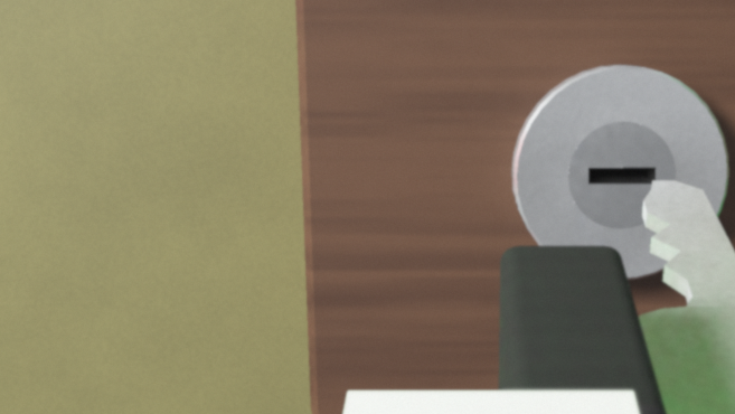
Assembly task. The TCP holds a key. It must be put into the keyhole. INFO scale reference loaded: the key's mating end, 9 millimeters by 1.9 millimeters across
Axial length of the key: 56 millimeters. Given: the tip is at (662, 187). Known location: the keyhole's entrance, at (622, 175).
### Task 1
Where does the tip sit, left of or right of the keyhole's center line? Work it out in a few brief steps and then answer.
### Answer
Tip at (662, 187), keyhole at (622, 175)
Gap along the axis ≈ 10.8 mm
Pushed straight in, it lands at (646, 176)
Its miss has a component of 24.4 px right
Scale that way ≈ 7.16 px/mm
Offset = 24.4 / 7.16 = 3.4 mm
So: right
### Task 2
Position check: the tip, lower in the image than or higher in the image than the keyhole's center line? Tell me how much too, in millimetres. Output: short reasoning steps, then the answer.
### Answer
Tip at (662, 187), keyhole at (622, 175)
Gap along the axis ≈ 10.8 mm
Pushed straight in, it lands at (646, 176)
Its miss has a component of 0.6 px down in the image
Scale that way ≈ 7.16 px/mm
Offset = 0.6 / 7.16 = 0.1 mm
So: lower, 0.1 mm
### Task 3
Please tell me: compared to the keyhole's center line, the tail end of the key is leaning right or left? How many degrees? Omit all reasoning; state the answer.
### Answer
left, 1 degree
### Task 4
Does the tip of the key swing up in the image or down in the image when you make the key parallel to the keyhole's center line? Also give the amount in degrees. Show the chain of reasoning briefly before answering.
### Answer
Tip at (662, 187)
30 mm back along its center line: (711, 302)
If it were straight, that would be at (724, 230)
The difference has a component of 74.2 px down in the image
At about 9.69 px/mm, that's 74.2 / 9.69 = 7.7 mm
Its tail end leans asin(7.7 / 30) = 15° that way, so its tip points up in the image
So: down, 15 degrees
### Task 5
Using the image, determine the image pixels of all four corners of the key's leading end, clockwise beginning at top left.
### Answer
(652, 180), (673, 180), (672, 194), (651, 194)
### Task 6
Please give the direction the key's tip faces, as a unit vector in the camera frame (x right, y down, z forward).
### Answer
[0.00, -0.45, 0.89]
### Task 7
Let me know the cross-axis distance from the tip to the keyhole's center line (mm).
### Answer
3.4 mm
